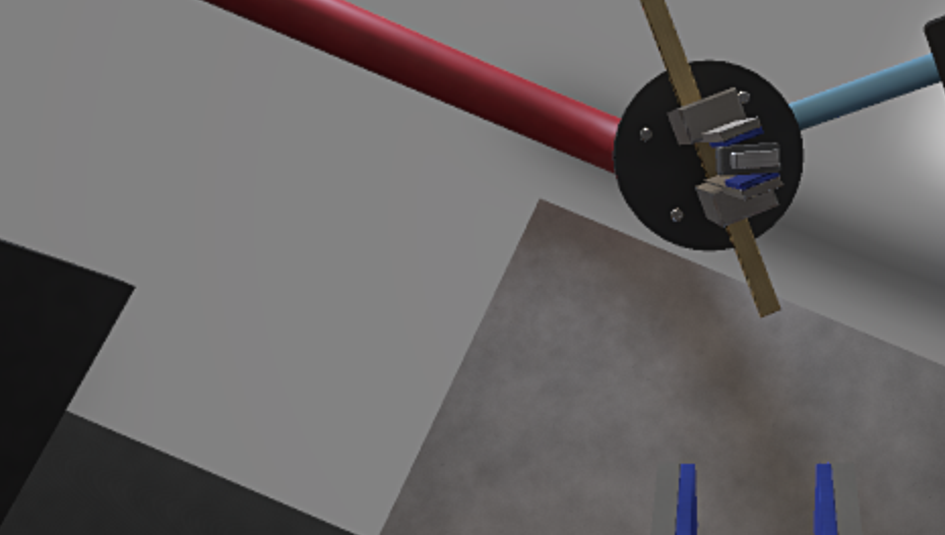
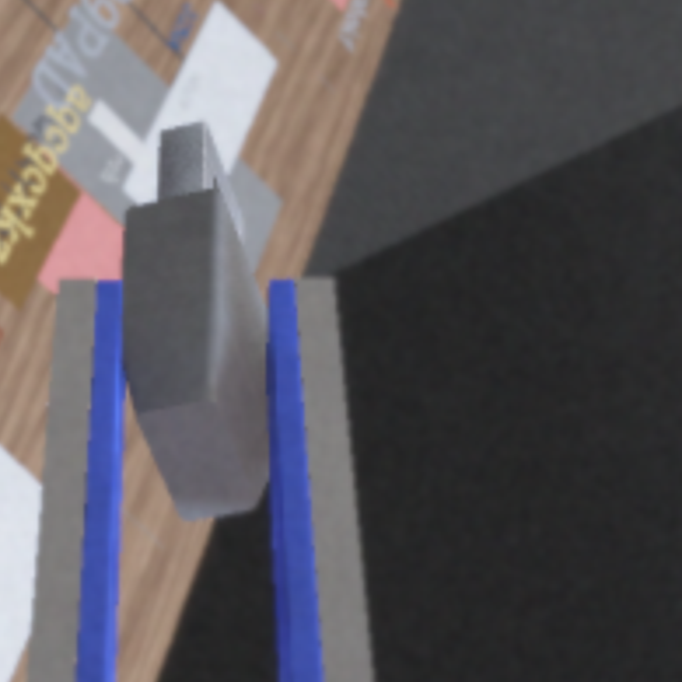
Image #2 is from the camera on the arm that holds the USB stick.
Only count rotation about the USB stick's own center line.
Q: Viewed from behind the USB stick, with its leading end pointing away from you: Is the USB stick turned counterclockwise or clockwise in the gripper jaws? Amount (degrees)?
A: Counterclockwise, 17°
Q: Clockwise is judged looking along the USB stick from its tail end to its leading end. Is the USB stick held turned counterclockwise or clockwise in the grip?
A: Counterclockwise
